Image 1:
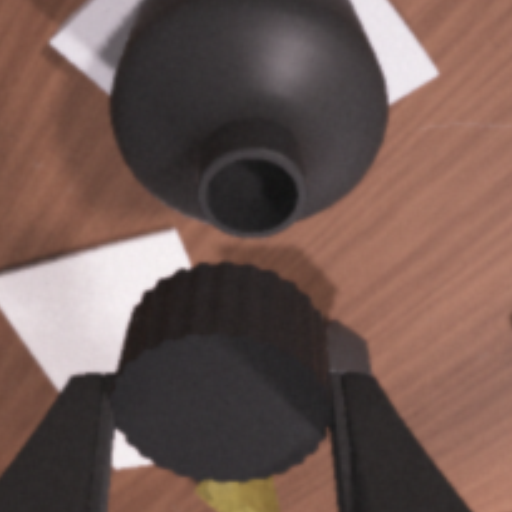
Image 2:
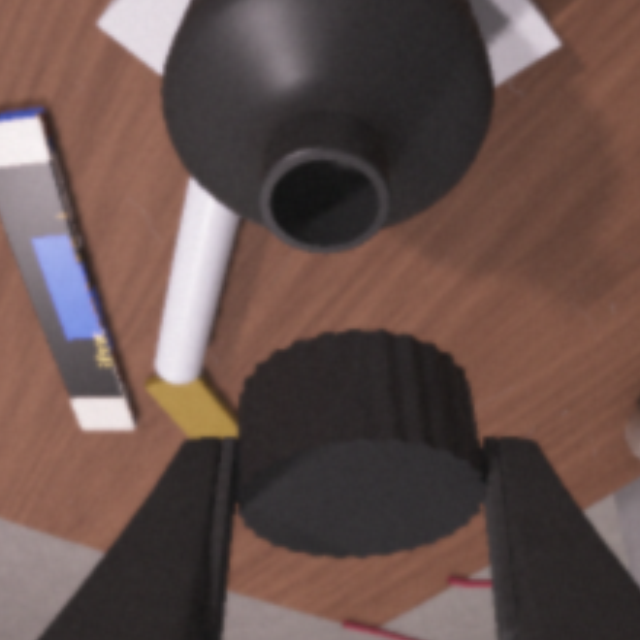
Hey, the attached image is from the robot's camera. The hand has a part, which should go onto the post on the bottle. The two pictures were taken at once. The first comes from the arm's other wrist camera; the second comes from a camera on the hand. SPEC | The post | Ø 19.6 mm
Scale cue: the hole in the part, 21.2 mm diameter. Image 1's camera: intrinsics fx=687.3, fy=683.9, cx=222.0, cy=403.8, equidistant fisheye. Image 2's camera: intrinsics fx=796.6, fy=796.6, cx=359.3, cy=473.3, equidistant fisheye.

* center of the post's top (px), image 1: (252, 196)
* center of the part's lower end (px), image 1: (226, 342)
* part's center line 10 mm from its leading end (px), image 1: (222, 396)
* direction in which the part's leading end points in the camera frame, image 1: [0.06, -0.73, 0.68]
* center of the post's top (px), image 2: (324, 204)
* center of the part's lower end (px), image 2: (355, 403)
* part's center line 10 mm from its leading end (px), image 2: (360, 479)
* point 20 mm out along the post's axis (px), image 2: (322, 296)
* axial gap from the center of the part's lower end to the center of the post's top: 36.8 mm
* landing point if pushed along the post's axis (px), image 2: (351, 212)
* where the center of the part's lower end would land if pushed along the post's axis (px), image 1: (229, 189)
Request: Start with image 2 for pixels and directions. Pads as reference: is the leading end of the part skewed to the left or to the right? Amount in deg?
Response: left, 3.4°
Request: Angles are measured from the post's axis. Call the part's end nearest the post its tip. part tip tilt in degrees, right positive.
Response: -2.6
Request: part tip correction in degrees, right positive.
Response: 2.6
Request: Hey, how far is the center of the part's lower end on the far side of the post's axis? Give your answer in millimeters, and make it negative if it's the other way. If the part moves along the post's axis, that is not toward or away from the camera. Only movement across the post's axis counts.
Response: 1.4
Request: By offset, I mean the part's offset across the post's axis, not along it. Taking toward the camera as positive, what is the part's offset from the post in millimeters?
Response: -1.4 mm
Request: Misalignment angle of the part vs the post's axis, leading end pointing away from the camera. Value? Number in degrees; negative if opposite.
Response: -4.5
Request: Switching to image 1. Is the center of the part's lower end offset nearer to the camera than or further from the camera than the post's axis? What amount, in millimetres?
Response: nearer, 1.6 mm
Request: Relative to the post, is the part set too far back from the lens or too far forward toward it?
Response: Too far forward toward the lens, 1.6 mm.
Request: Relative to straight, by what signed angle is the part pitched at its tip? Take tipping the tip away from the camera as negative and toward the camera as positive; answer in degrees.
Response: -4.7°
